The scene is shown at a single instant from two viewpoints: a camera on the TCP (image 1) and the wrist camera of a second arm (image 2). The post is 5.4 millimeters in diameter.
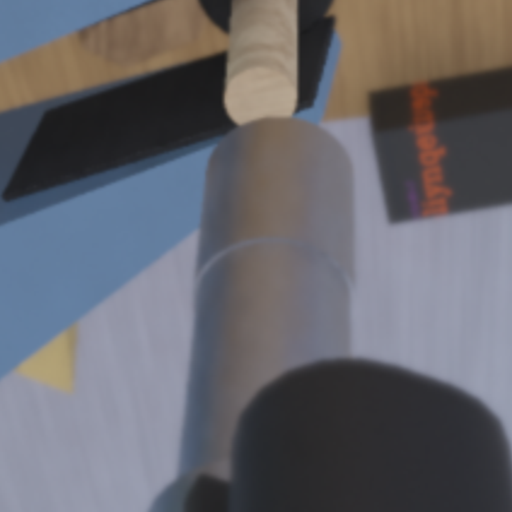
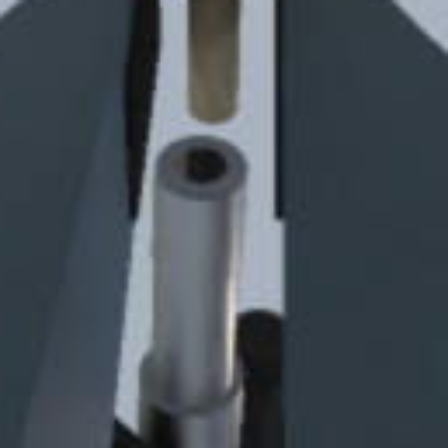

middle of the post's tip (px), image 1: x=260, y=99
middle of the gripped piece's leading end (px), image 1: x=279, y=177
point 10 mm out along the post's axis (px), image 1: x=257, y=171
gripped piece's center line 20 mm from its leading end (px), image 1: x=270, y=366
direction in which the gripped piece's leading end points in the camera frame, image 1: [0.05, -0.71, 0.71]
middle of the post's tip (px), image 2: x=213, y=107
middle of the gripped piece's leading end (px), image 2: x=201, y=165
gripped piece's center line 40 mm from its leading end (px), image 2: x=189, y=405
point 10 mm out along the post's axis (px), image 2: x=212, y=174
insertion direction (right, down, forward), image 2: [0.03, -0.83, -0.55]
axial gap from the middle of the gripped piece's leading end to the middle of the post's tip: 10 mm
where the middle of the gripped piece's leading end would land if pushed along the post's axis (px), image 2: x=201, y=99
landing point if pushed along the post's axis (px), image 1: x=281, y=107

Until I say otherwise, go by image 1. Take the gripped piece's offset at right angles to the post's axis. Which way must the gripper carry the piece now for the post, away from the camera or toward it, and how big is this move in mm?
Toward the camera, 1 mm.

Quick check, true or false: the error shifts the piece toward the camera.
False

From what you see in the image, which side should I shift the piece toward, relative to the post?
The left

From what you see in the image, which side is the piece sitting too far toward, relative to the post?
The right

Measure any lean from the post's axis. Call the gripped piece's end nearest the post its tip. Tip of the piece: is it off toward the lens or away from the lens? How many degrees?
Toward the lens, 2°

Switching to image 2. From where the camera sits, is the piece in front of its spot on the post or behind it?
behind
